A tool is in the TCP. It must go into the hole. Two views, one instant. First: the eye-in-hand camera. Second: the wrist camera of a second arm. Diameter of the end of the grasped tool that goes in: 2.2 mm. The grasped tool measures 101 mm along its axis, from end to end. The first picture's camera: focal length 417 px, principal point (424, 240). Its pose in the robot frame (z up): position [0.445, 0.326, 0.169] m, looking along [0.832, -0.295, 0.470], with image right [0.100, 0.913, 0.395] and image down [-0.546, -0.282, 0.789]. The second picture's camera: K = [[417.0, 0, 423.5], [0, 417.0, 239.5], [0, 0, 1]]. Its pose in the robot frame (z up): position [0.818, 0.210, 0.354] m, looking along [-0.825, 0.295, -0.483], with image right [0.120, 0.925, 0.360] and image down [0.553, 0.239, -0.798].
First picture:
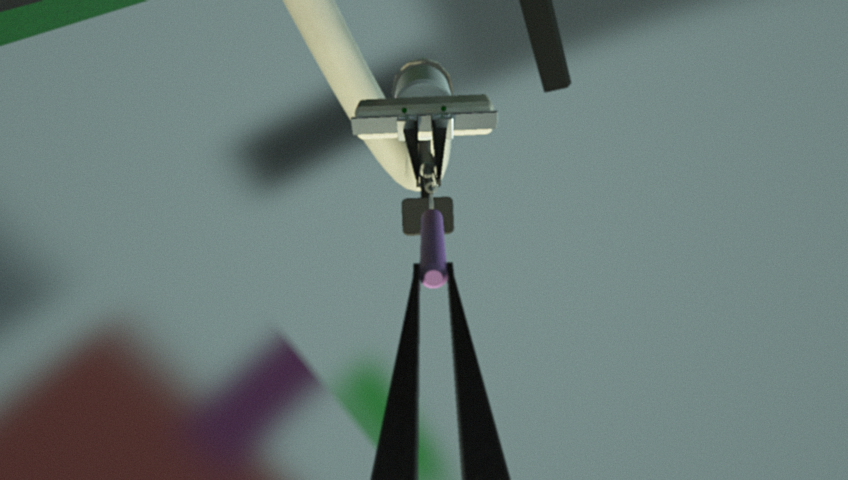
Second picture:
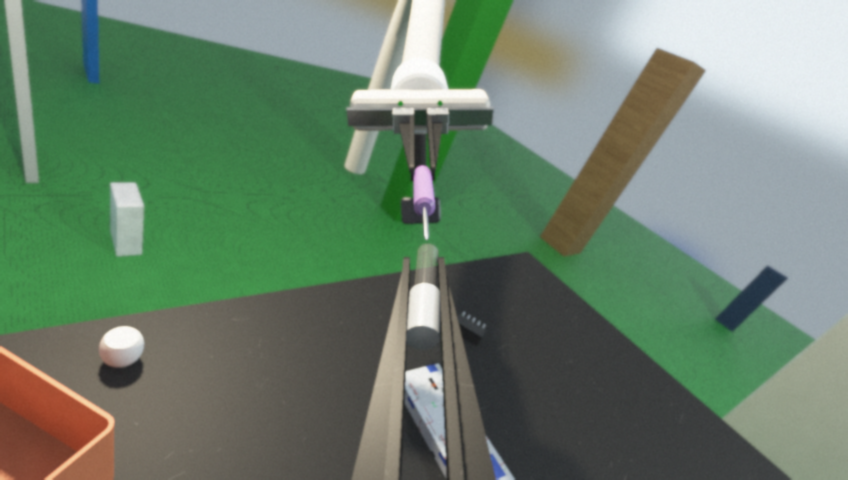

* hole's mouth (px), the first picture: (431, 187)
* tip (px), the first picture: (431, 194)
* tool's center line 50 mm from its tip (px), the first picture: (432, 226)
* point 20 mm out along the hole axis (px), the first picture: (434, 202)
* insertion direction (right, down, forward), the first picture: [-0.07, -0.54, 0.84]
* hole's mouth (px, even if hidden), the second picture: (428, 251)
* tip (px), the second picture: (426, 239)
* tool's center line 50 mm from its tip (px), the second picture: (424, 200)
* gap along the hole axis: 8.8 mm
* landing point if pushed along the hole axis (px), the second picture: (425, 251)
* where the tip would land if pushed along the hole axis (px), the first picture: (429, 187)

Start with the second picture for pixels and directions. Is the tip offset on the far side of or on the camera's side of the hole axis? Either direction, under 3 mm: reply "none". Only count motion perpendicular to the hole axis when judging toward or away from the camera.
none

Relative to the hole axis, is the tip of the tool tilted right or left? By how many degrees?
right, 3°

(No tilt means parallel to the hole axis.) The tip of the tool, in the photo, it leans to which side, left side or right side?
right

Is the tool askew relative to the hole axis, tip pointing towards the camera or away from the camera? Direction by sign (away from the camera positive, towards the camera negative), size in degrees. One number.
-8

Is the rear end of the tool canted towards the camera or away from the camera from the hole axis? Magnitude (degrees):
away, 8°
